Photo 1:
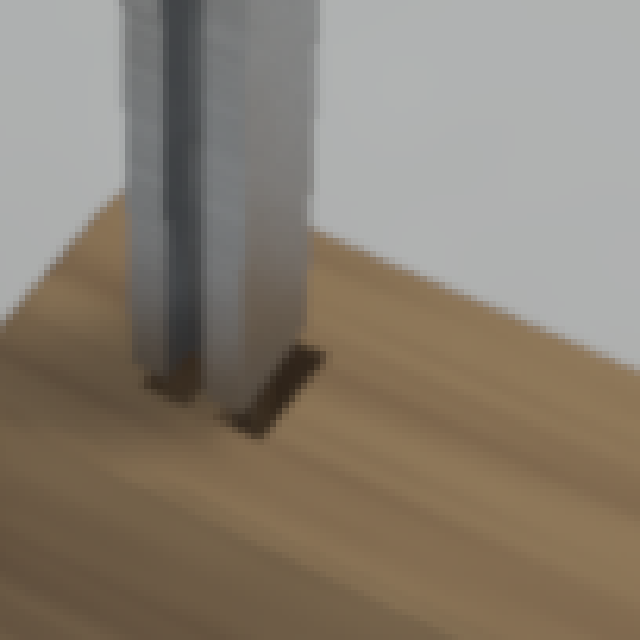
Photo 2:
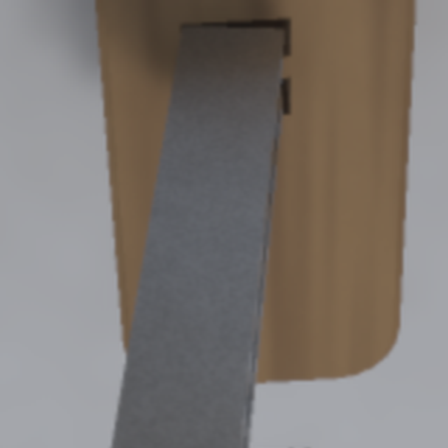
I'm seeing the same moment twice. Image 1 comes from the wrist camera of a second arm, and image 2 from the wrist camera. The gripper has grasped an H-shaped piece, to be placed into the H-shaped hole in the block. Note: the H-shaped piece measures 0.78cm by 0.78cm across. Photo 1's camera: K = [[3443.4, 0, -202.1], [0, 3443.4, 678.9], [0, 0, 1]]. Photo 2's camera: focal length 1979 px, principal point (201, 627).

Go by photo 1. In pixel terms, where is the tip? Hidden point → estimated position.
(219, 347)

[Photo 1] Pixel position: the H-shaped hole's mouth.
(235, 370)

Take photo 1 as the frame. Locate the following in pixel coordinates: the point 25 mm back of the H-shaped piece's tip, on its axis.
(220, 76)

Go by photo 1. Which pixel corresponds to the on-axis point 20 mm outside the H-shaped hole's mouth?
(259, 131)

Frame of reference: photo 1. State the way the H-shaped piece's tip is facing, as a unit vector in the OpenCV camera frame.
[0.10, 0.52, 0.85]

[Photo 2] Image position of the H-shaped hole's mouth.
(236, 70)

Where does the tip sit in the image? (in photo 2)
(233, 69)

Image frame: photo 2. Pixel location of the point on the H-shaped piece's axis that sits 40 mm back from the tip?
(188, 410)

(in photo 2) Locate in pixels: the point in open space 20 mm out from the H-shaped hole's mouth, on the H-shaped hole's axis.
(253, 220)

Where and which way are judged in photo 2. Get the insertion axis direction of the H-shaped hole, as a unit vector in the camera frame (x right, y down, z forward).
[-0.05, -0.73, 0.68]

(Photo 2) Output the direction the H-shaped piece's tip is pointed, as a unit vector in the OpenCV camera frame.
[0.08, -0.74, 0.67]

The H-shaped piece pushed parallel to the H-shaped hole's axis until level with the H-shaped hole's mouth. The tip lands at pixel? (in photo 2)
(232, 58)

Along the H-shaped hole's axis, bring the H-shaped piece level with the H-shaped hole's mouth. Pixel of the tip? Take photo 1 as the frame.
(217, 366)

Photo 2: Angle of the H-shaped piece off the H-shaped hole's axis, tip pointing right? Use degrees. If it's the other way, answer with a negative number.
+8

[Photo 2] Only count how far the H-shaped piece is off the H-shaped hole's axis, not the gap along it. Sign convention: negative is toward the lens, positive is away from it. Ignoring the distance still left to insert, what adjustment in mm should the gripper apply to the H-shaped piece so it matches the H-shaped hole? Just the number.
1.1

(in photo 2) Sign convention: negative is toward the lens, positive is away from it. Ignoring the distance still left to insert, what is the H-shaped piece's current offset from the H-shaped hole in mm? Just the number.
-1.1

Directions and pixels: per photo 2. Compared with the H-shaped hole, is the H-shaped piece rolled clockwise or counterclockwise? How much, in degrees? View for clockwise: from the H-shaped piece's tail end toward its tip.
Clockwise, 1°
